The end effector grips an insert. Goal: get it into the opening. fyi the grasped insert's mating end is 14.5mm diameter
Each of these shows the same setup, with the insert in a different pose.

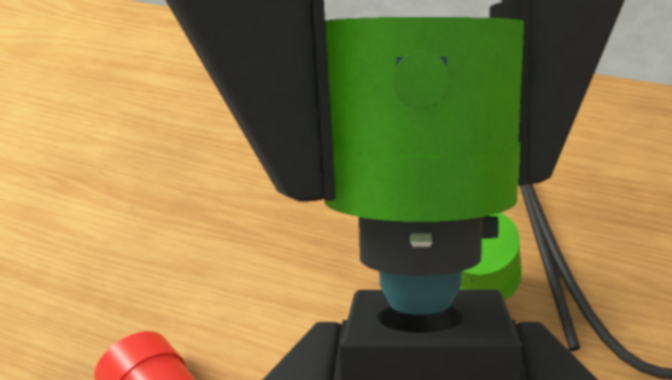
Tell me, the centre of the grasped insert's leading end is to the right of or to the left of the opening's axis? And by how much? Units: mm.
0.0 mm

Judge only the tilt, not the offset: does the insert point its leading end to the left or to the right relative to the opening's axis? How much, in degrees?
0°
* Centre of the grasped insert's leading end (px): [420, 303]
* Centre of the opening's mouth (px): [420, 316]
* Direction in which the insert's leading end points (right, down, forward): [0.00, 0.94, 0.33]
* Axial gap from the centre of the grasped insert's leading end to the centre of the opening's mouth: 2.5 mm

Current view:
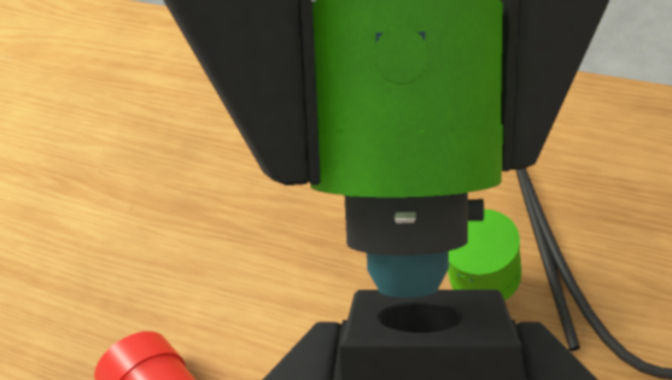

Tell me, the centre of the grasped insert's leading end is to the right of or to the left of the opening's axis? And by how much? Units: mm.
Left, 2.1 mm

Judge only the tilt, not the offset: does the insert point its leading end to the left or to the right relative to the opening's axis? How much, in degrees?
Right, 1°
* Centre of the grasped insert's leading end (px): [408, 288]
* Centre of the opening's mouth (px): [420, 316]
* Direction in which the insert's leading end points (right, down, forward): [0.02, 0.96, 0.28]
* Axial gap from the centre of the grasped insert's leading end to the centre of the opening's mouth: 4.9 mm

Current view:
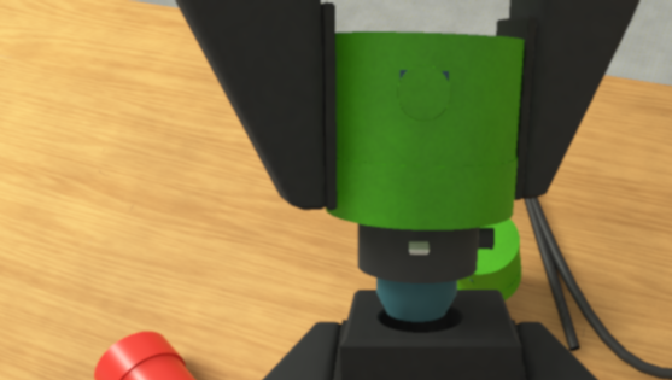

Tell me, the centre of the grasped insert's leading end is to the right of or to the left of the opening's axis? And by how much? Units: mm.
Left, 0.8 mm

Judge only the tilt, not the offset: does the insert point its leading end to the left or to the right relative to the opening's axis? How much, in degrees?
Left, 2°
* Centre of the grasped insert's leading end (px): [416, 310]
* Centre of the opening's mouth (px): [420, 316]
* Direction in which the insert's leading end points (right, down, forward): [-0.03, 0.95, 0.31]
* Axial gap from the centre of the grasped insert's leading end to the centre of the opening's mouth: 0.3 mm

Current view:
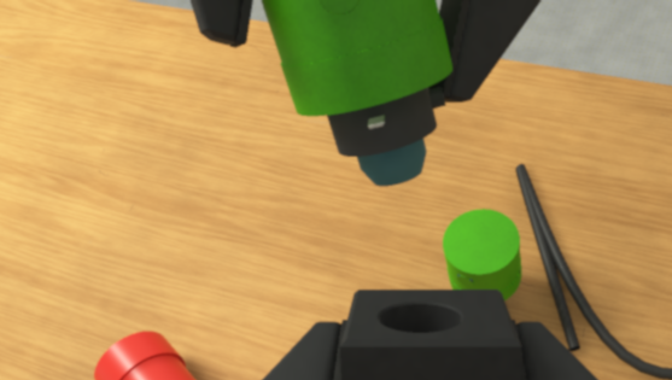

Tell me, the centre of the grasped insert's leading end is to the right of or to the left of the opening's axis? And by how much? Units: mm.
Left, 4.2 mm

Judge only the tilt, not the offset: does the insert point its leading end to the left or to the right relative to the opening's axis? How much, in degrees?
Right, 14°
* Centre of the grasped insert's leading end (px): [397, 176]
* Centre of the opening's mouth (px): [420, 316]
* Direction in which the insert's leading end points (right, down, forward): [0.24, 0.86, 0.46]
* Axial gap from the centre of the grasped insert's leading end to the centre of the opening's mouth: 20.0 mm

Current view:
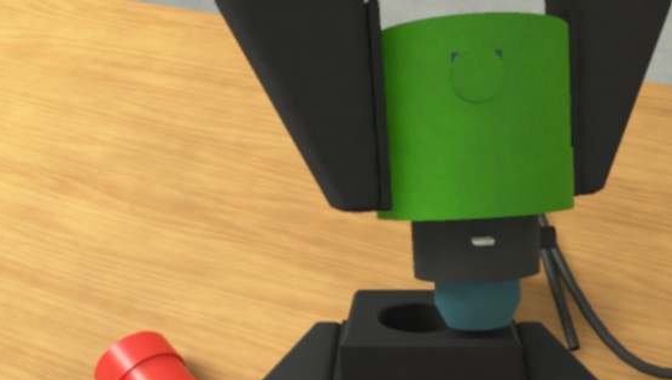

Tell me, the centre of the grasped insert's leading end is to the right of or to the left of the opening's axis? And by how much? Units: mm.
Right, 10.2 mm

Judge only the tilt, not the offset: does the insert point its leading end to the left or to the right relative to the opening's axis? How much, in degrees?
Right, 4°
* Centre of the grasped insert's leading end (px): [478, 322]
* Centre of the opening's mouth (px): [420, 316]
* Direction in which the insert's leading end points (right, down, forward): [0.06, 0.98, 0.16]
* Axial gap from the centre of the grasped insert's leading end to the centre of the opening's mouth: 1.1 mm

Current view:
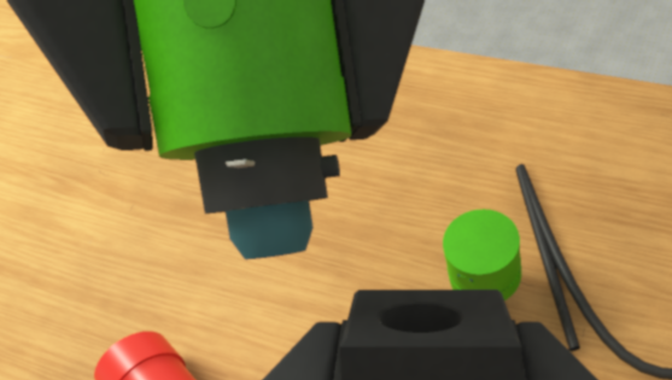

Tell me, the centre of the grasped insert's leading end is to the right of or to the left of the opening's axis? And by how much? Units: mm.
Left, 25.1 mm

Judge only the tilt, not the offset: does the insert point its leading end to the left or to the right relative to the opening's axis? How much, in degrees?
Right, 6°
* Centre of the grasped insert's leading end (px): [275, 254]
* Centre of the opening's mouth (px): [420, 316]
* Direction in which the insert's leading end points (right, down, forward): [0.13, 0.98, 0.13]
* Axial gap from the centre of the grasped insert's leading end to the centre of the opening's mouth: 11.1 mm

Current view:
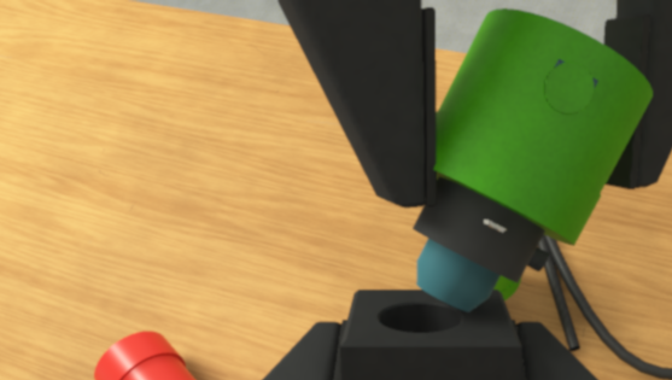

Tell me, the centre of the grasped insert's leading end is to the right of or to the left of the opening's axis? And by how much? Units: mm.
Right, 4.0 mm

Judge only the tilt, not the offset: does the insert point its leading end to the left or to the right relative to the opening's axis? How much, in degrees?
Left, 27°
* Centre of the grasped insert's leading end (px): [442, 297]
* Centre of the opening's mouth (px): [420, 316]
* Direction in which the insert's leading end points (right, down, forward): [-0.45, 0.88, 0.11]
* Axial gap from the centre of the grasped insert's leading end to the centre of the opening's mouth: 2.9 mm

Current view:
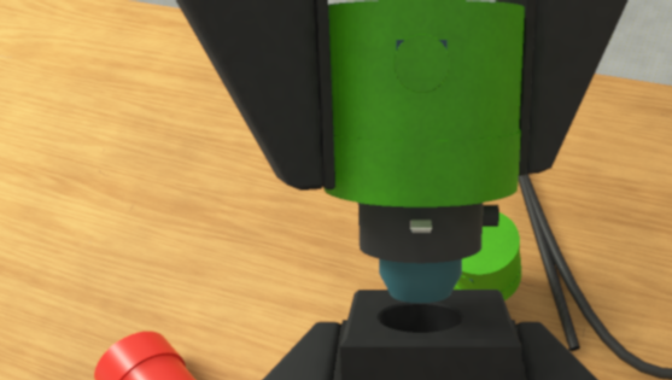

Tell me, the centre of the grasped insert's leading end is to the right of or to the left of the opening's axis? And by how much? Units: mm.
0.0 mm

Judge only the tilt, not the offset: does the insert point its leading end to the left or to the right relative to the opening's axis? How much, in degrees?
0°
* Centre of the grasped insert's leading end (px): [420, 292]
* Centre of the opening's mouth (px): [420, 316]
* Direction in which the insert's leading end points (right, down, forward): [0.00, 0.95, 0.32]
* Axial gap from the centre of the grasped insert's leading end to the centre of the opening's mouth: 4.4 mm
